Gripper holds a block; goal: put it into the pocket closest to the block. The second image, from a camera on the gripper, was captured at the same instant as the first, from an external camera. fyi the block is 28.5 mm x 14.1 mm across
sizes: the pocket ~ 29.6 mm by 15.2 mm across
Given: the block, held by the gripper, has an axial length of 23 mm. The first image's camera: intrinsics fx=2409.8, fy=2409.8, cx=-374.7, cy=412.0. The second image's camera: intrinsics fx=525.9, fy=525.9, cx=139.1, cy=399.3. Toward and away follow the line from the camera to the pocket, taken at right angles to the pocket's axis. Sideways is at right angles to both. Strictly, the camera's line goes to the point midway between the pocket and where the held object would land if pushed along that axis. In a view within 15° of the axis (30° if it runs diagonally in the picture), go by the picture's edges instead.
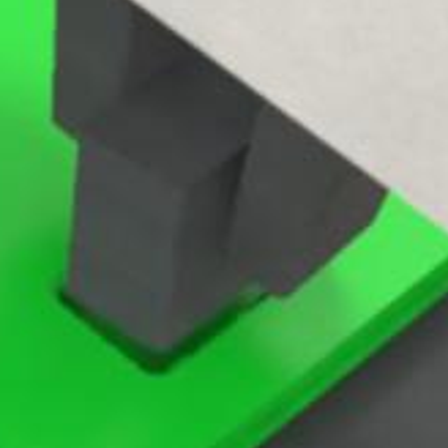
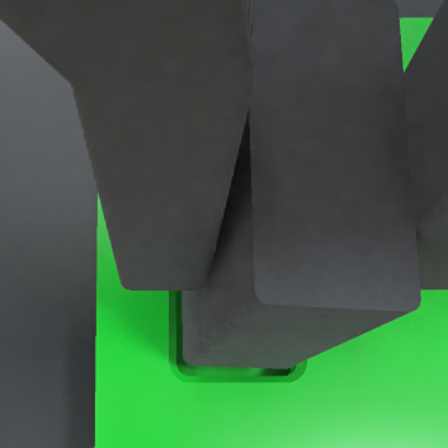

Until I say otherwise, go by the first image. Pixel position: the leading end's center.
(196, 256)
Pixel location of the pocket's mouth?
(192, 263)
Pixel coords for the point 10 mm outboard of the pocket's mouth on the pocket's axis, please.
(214, 204)
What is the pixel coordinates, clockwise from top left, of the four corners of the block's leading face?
(60, 289), (229, 164), (329, 223), (160, 354)
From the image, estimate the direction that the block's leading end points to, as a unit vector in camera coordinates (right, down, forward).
[0.07, 0.67, 0.73]
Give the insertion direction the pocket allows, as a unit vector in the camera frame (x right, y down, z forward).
[-0.04, 0.59, 0.81]
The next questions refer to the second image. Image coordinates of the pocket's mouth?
(235, 260)
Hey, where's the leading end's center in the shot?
(236, 255)
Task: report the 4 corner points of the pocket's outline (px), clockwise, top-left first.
(175, 152), (290, 152), (299, 374), (177, 374)
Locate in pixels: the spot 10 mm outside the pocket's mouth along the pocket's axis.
(251, 224)
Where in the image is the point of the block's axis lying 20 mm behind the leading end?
(312, 163)
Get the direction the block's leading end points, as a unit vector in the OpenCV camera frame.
[-0.16, 0.14, 0.98]
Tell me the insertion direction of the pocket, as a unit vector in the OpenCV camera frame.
[0.00, 0.13, 0.99]
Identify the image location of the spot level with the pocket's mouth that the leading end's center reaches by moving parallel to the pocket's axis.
(234, 260)
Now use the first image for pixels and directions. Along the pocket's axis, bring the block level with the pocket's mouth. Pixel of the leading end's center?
(193, 264)
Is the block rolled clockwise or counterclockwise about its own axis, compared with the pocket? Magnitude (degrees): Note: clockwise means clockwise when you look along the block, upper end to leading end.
0°
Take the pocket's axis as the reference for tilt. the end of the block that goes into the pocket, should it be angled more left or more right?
left
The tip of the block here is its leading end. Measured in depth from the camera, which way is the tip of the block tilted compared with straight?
Toward the camera
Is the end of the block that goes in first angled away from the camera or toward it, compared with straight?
toward
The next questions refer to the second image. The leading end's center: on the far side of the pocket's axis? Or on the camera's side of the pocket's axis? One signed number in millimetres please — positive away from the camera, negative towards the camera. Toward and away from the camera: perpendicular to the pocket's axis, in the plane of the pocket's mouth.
0
